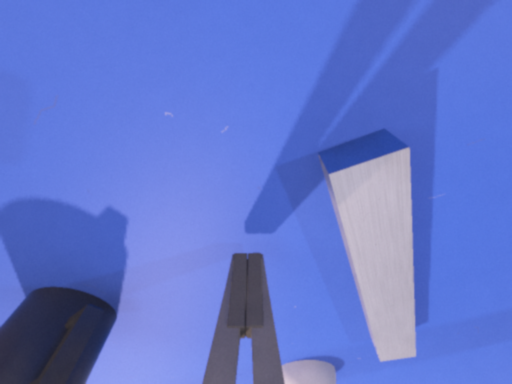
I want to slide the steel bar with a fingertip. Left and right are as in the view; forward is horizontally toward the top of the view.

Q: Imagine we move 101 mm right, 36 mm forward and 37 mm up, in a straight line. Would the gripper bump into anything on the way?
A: No
